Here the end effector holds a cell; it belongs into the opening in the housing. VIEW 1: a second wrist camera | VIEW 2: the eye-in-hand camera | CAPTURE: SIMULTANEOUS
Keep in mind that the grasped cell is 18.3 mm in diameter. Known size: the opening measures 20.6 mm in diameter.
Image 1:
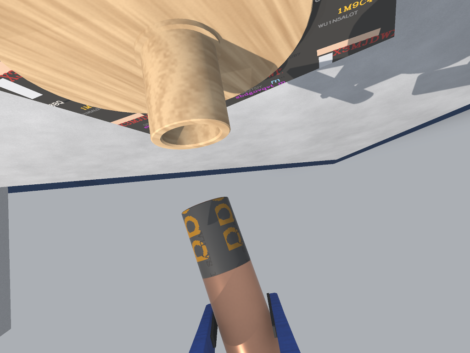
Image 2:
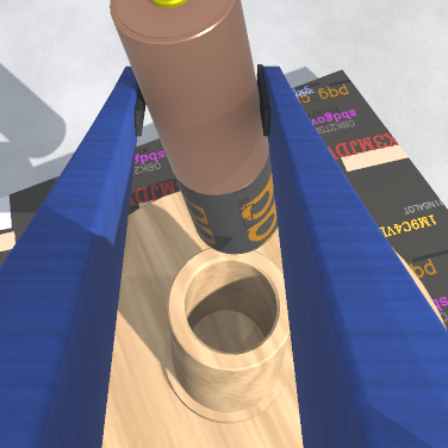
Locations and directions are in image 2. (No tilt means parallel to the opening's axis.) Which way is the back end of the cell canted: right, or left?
It's canted left.
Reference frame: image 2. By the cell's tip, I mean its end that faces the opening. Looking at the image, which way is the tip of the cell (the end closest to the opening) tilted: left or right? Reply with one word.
right
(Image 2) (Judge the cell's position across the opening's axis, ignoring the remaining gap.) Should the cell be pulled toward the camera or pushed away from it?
pulled
